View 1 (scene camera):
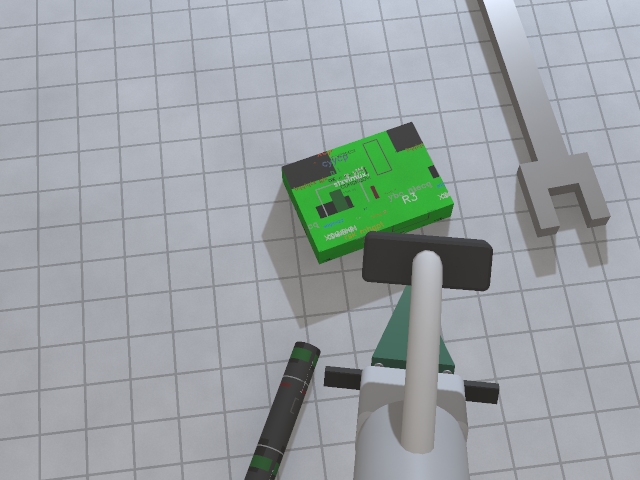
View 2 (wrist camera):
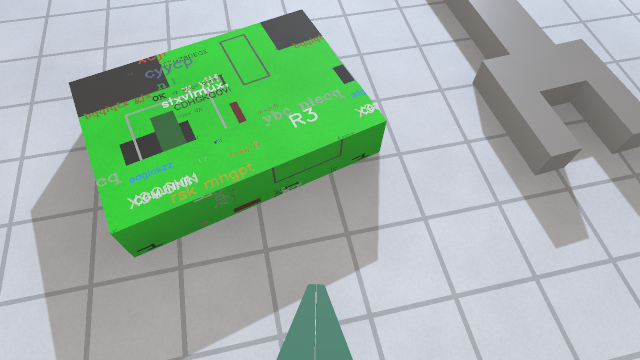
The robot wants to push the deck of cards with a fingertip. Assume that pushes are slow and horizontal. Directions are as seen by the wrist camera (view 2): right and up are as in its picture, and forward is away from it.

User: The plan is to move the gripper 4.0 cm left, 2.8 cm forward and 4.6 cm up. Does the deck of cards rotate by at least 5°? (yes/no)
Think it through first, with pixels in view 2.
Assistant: The push goes from [316, 291] to [203, 139].
In view 2, it goes mostly up.
The center of mass is at [228, 118]. Projected to the push's height, it's at [229, 122].
The push's line passes left of the center of mass.
Pushing up, left of the center of mass, turns it clockwise.
Answer: yes
